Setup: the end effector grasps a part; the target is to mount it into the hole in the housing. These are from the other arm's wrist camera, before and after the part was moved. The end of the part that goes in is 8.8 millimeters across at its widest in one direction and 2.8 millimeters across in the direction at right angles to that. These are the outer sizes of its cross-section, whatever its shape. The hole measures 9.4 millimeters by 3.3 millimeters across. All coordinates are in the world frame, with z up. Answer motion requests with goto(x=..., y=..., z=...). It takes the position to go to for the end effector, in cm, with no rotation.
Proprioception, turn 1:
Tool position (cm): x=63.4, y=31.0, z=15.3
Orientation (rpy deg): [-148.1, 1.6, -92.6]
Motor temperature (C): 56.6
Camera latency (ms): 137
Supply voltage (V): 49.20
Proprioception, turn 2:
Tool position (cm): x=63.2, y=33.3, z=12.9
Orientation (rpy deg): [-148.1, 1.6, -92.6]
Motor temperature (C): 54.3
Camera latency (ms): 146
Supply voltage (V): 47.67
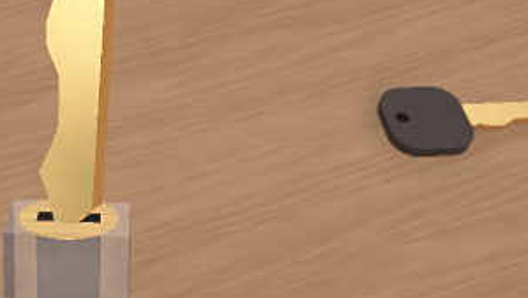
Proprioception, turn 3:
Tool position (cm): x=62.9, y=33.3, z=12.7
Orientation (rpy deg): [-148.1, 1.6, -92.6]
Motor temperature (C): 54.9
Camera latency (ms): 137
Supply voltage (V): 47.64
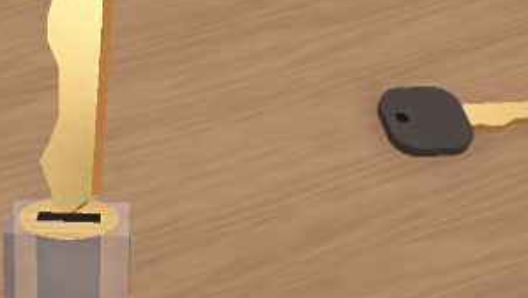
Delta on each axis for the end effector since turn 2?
x=-0.3, y=0.0, z=-0.2
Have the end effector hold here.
goto(x=62.9, y=33.3, z=12.7)
